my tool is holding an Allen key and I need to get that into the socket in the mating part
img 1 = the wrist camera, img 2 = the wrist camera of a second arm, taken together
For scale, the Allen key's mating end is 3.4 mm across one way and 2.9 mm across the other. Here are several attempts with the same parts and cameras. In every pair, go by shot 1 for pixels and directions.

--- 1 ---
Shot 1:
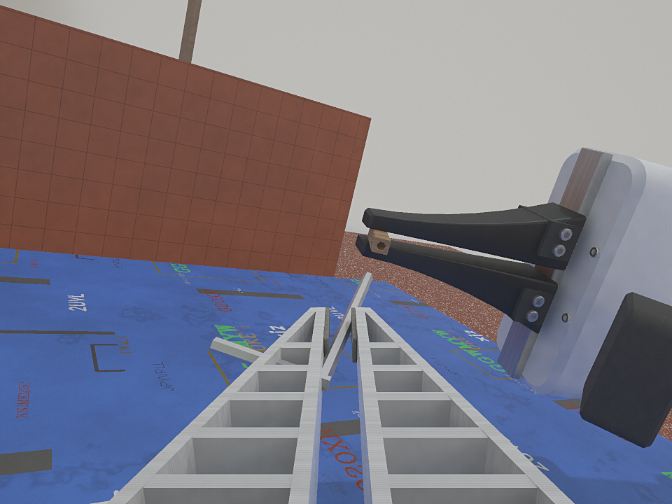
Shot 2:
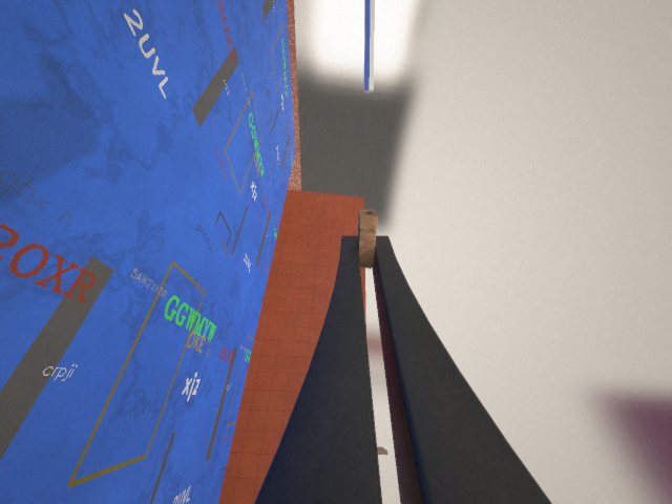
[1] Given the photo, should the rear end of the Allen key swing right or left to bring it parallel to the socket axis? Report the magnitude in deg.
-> 11° right
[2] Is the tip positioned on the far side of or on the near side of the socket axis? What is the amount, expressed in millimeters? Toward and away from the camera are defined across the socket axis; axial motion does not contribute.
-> 3 mm to the near side
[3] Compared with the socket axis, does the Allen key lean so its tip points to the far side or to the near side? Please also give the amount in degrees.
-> 5° to the far side
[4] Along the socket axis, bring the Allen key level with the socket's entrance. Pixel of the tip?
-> (361,244)

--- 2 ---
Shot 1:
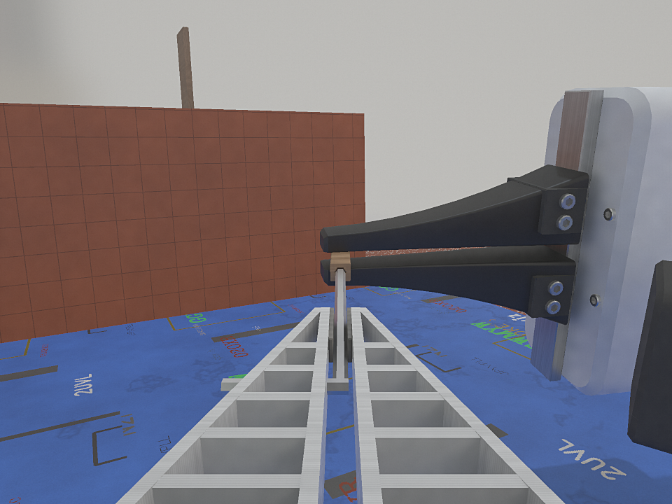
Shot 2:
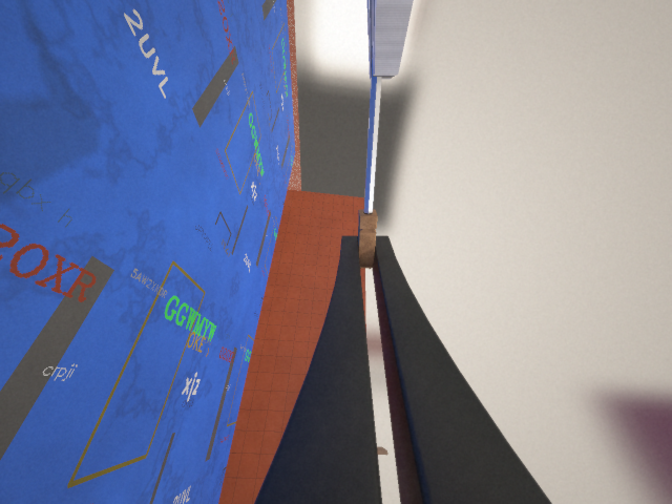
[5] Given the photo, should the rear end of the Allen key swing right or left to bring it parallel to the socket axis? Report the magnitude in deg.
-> 0°
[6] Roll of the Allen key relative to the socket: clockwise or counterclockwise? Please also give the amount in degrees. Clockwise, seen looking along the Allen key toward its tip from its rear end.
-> 0°
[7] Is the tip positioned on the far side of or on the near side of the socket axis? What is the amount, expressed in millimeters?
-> 0 mm
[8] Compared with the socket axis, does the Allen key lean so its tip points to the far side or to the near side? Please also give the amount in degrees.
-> 0°
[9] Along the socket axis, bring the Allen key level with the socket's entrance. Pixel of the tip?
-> (340,272)

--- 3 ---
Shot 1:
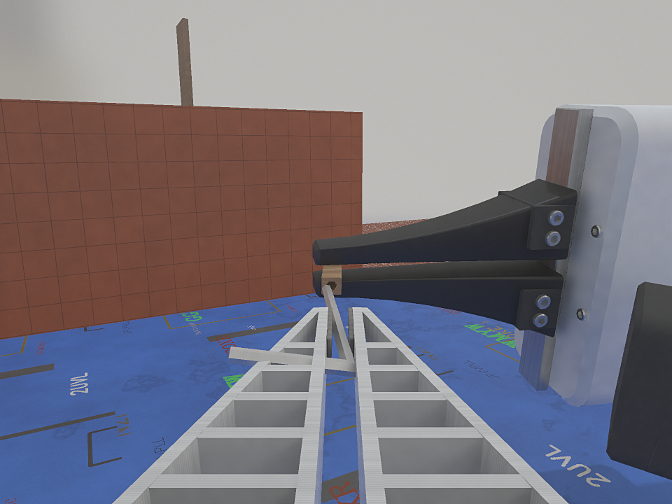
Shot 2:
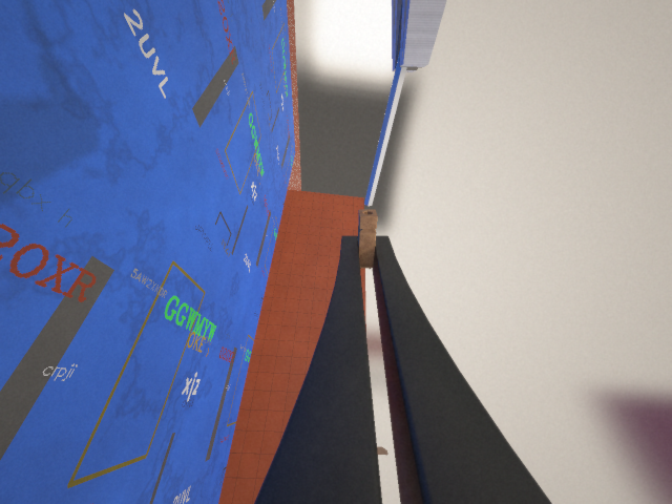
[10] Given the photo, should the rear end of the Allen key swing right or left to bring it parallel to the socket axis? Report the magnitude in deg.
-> 5° left
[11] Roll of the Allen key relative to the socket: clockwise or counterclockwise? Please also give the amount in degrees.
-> 9° clockwise
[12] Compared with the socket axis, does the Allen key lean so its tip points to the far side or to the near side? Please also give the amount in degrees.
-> 9° to the far side
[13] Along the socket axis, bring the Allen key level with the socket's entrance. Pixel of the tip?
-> (326,286)

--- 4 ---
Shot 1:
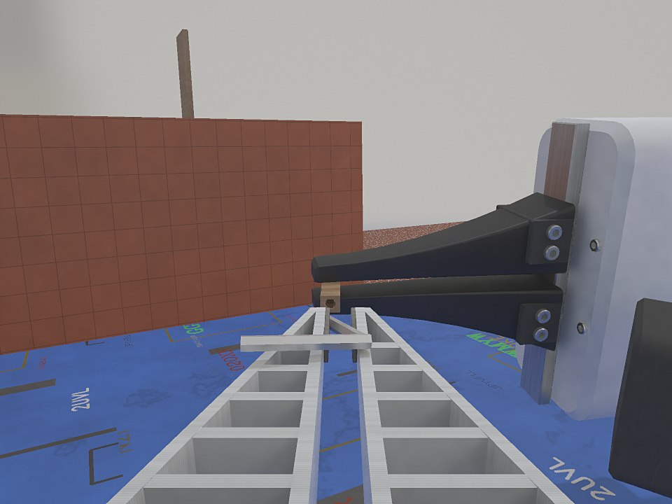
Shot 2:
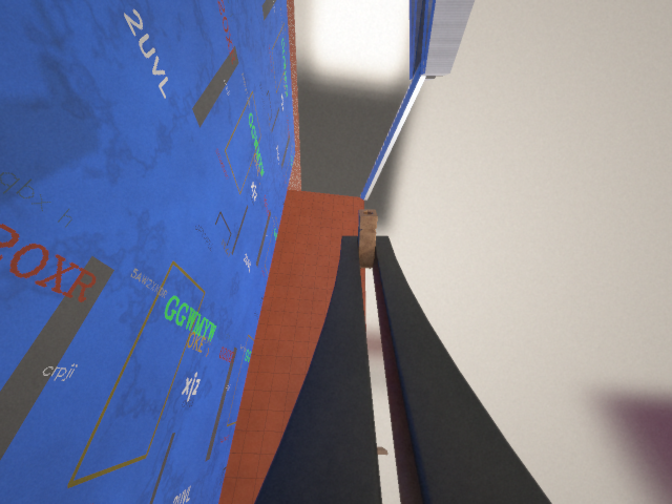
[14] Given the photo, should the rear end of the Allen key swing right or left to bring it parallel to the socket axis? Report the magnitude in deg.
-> 10° left
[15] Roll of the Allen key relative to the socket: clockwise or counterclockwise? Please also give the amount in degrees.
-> 3° clockwise
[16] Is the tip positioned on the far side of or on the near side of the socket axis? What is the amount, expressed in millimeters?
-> 2 mm to the far side
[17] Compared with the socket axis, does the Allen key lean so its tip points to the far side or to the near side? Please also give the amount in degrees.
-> 20° to the far side
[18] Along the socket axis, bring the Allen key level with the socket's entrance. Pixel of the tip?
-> (312,307)

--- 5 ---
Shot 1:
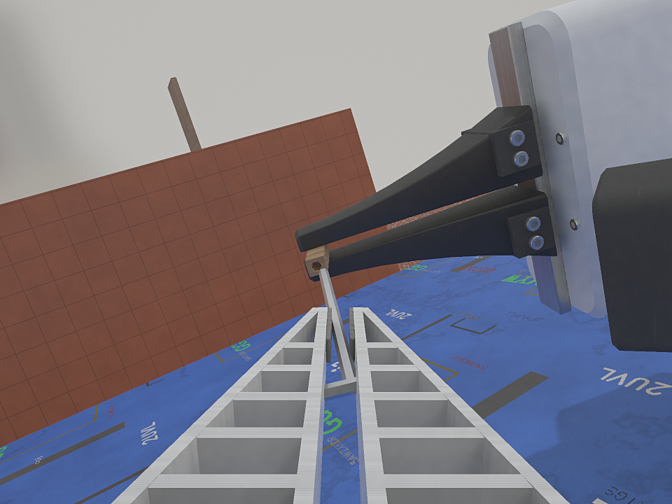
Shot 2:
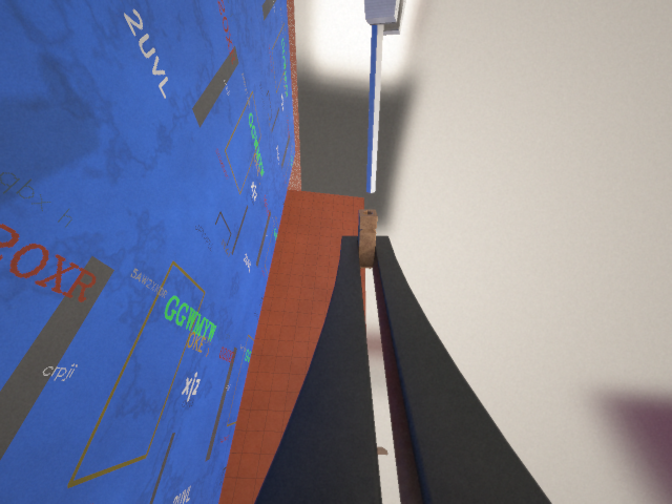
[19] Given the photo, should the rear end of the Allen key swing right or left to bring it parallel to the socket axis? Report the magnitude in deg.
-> 7° left
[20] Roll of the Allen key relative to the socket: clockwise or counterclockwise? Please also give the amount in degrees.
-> 5° clockwise
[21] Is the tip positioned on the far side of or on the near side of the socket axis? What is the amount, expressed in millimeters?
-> 1 mm to the near side
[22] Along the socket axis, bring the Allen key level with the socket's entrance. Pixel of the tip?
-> (324,264)

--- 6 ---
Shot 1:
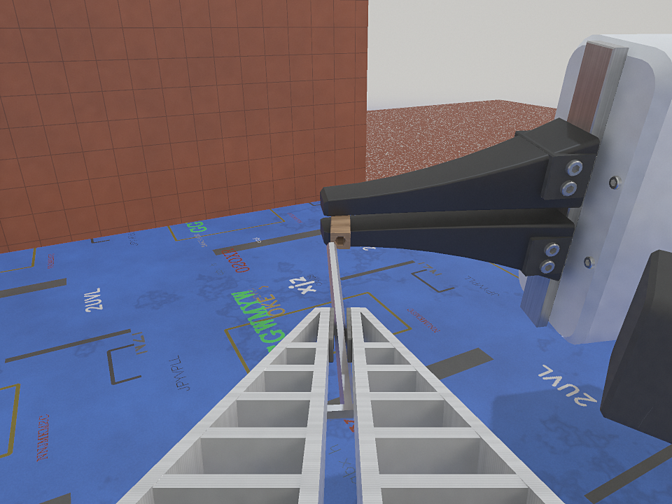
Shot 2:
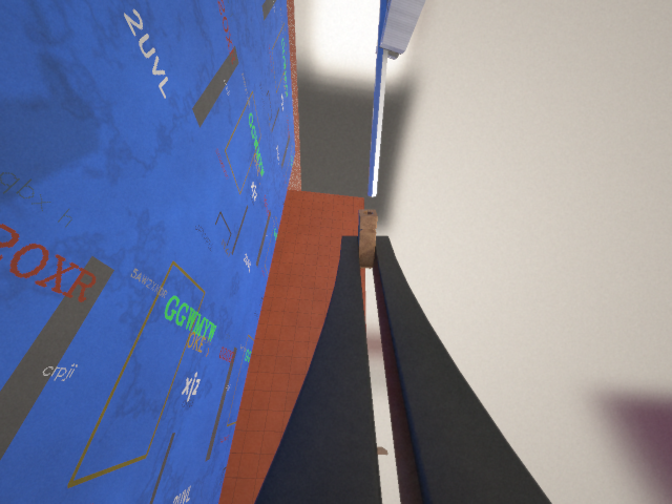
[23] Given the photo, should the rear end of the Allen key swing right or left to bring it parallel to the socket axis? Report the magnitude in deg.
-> 4° left
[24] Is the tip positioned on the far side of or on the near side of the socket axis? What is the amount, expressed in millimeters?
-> 1 mm to the near side
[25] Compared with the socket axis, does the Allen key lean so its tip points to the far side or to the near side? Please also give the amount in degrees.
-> 0°
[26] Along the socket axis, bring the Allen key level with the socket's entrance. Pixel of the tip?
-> (331,237)
